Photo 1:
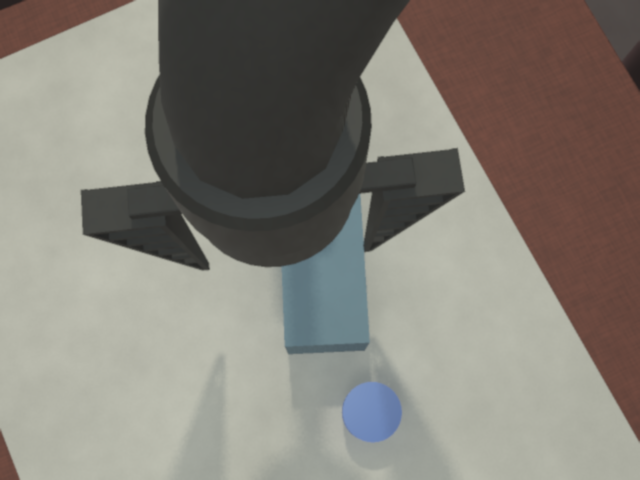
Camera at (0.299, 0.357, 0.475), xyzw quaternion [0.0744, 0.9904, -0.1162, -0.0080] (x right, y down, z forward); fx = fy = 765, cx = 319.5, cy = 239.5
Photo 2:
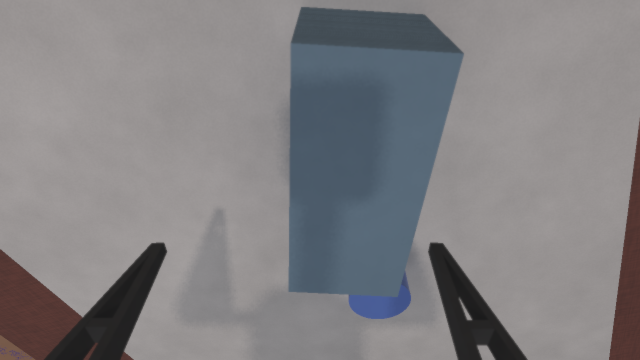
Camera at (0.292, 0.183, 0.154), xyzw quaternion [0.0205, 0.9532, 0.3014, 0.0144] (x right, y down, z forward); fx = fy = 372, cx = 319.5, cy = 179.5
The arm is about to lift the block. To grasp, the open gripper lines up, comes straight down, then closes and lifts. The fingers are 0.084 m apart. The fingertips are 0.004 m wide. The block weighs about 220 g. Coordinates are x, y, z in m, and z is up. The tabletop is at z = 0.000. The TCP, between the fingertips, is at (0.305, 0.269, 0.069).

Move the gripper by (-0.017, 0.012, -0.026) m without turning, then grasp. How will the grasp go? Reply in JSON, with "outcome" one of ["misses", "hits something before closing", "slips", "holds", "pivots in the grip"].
{"outcome": "holds"}

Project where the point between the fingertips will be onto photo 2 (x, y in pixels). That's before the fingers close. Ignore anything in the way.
(347, 220)
